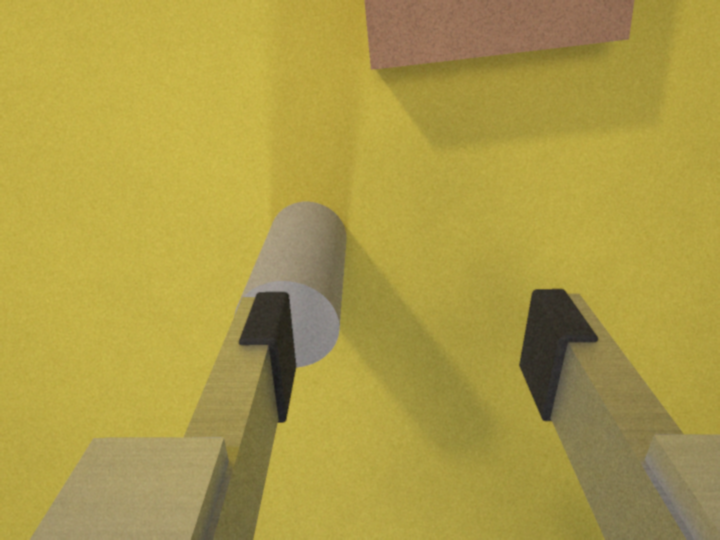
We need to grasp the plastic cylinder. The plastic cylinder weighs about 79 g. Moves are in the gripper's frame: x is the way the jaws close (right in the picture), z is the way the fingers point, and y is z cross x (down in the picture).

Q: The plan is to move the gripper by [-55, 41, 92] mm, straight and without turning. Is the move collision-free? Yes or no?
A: No

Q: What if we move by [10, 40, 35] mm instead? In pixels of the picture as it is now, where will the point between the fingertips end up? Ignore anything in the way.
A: [426, 366]

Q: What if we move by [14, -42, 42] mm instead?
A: [452, 125]

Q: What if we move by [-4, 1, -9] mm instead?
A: [396, 358]

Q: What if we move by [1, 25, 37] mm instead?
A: [401, 325]
